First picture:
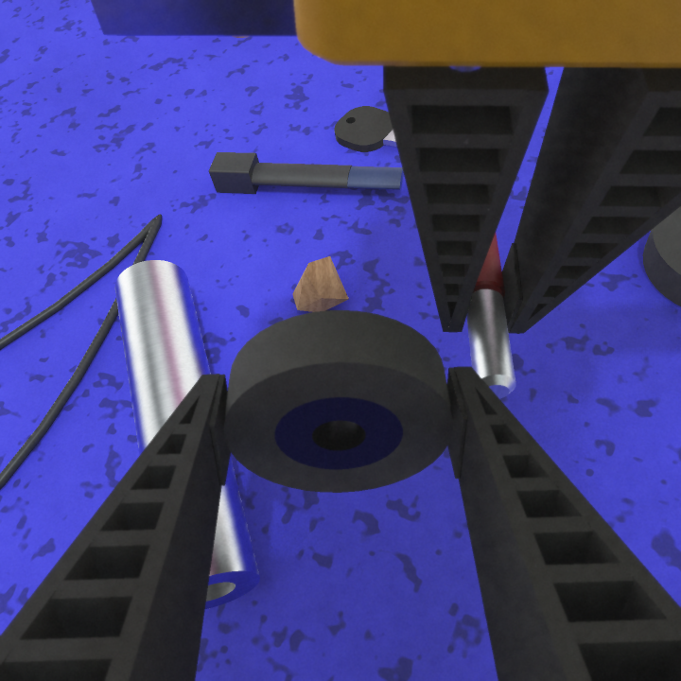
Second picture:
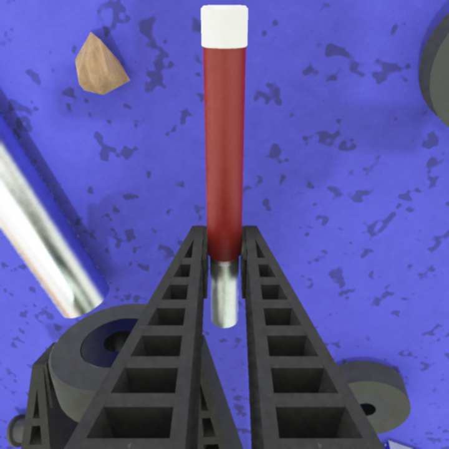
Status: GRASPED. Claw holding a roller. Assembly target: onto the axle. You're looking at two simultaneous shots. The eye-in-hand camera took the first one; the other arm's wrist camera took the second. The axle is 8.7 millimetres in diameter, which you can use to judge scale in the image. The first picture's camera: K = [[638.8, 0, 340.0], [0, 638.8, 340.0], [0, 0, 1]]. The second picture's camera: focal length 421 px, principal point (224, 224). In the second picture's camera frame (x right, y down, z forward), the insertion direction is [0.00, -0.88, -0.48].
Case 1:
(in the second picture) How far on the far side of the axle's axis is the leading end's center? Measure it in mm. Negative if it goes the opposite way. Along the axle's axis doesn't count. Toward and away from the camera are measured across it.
-0.6
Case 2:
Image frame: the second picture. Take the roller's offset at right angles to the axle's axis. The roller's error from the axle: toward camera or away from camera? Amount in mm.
Toward camera, 0.6 mm.
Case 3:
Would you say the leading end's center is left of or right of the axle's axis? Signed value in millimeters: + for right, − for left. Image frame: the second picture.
-33.6
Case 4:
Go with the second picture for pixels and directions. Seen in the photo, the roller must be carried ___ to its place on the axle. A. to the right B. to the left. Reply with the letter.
A
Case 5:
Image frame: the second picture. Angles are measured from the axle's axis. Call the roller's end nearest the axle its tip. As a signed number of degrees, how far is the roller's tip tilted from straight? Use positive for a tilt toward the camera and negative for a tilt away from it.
-6°
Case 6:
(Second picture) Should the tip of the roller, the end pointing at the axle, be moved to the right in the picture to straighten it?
Yes
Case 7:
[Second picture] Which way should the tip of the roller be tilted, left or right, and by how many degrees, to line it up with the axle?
Right, 3 degrees
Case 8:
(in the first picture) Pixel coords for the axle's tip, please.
(495, 392)
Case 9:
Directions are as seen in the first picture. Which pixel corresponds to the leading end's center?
(337, 382)
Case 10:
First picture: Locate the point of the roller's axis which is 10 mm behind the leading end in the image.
(338, 423)
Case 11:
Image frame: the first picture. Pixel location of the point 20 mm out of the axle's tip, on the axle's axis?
(507, 480)
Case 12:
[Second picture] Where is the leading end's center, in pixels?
(119, 341)
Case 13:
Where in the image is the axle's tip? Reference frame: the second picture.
(224, 322)
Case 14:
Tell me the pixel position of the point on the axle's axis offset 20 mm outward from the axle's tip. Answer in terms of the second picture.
(224, 366)
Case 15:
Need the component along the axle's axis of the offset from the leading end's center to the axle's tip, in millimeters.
2.4
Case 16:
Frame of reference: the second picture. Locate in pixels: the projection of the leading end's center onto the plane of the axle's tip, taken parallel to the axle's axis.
(118, 335)
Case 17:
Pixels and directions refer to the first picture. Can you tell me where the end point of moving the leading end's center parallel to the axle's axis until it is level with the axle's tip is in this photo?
(337, 372)
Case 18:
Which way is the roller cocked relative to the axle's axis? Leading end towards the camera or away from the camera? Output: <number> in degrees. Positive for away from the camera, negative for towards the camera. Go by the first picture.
5
